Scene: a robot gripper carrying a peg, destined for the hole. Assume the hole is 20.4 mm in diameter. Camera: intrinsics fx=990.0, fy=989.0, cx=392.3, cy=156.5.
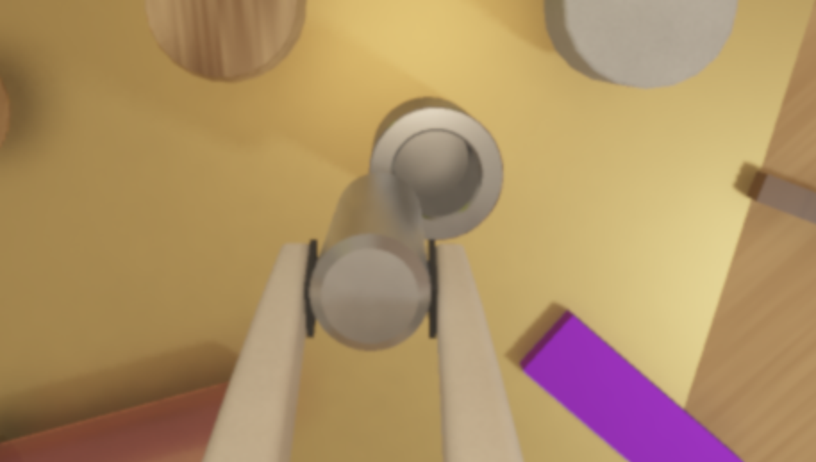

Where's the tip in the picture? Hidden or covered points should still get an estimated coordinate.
(378,212)

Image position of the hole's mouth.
(436,174)

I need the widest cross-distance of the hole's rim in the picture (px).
87 px

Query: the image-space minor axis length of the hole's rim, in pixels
85 px

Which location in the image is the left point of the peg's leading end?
(345,212)

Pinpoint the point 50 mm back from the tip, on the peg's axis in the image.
(373,263)

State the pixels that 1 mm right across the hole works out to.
4.3

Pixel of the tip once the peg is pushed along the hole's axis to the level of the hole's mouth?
(378,211)

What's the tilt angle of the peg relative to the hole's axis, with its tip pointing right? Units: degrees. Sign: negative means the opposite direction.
+1

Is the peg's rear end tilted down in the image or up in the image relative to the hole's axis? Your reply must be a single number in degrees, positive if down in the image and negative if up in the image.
+1

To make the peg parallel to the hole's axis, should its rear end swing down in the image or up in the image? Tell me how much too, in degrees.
Up, 1°

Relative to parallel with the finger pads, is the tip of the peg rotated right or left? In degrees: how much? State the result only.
0°

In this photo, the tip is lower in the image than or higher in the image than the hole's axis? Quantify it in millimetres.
Lower, 8.8 mm

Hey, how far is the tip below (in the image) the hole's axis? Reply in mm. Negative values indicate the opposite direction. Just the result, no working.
+8.8

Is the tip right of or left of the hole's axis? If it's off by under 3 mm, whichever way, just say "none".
Left
